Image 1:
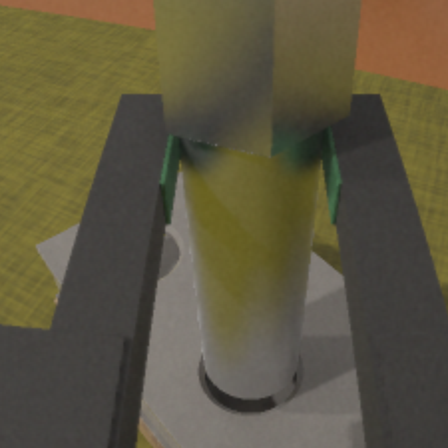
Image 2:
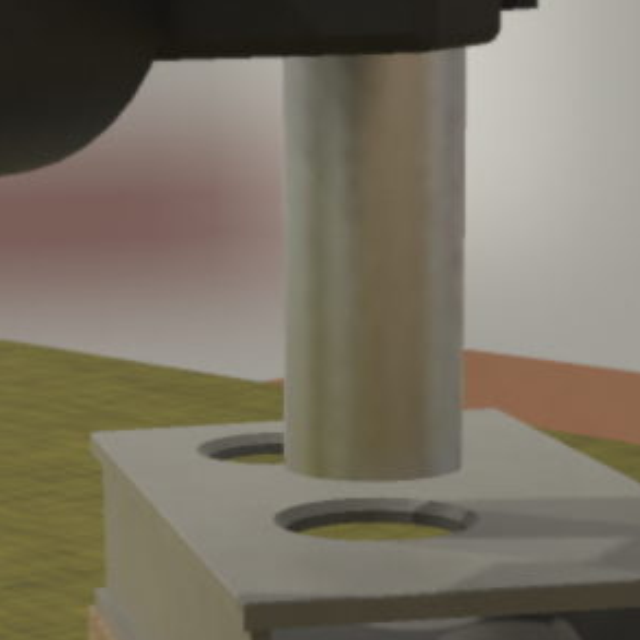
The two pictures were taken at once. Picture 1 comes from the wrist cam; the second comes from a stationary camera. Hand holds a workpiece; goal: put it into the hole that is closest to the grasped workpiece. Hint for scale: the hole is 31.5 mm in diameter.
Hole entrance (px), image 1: (250, 369)
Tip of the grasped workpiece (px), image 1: (251, 358)
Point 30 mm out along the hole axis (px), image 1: (250, 321)
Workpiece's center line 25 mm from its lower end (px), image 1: (251, 313)
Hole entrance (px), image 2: (375, 518)
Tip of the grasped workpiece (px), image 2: (372, 465)
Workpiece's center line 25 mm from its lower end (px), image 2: (373, 323)
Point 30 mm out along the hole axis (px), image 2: (374, 350)
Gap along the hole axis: 9.8 mm
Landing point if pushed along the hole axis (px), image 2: (372, 519)
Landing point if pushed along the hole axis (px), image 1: (251, 372)
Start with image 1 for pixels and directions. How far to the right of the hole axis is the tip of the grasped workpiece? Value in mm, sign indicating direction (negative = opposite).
0.0
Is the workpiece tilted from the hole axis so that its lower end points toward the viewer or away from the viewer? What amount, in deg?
1 deg toward
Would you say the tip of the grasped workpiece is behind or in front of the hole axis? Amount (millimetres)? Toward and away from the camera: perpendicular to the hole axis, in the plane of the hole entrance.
1.1 mm in front
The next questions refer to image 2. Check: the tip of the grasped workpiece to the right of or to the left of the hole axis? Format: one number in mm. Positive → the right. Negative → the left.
-0.4
